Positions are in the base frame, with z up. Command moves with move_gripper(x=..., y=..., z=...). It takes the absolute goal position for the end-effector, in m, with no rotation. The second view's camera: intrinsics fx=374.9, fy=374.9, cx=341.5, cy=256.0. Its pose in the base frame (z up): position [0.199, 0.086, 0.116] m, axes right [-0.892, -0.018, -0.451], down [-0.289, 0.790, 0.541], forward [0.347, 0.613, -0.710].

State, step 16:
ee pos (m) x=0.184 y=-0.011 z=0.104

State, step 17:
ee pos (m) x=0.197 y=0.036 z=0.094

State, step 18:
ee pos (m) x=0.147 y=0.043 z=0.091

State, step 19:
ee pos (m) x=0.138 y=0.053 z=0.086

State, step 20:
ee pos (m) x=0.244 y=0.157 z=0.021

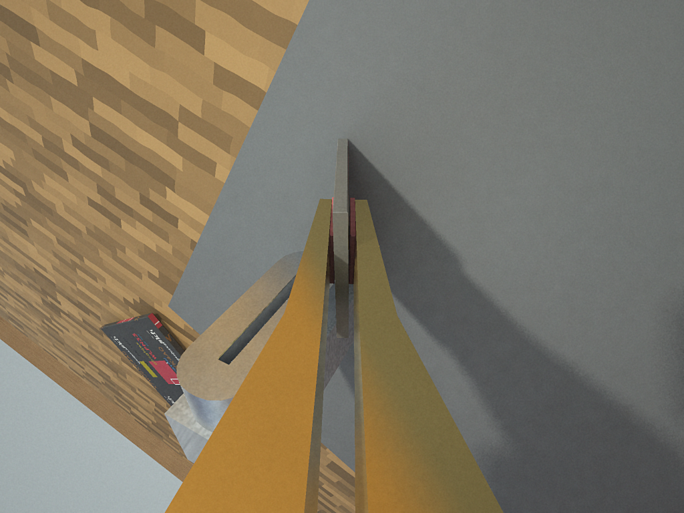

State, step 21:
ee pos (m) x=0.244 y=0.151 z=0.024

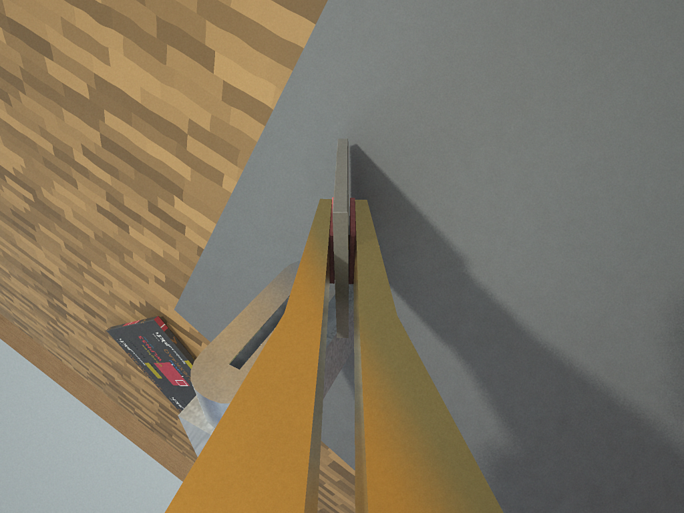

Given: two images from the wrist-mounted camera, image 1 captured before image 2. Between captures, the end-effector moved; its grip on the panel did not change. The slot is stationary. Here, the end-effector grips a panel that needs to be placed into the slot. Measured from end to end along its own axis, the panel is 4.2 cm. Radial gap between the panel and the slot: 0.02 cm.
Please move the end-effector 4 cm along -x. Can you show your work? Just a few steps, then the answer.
Now at x=0.244 y=0.151 z=0.024
Move by x=-0.040 y=0.000 z=0.000
x: 0.244 - 0.040 = 0.204
y: 0.151 + 0.000 = 0.151
z: 0.024 + 0.000 = 0.024
=> move_gripper(x=0.204, y=0.151, z=0.024)
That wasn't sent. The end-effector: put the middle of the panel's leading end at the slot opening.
move_gripper(x=0.261, y=0.160, z=0.038)
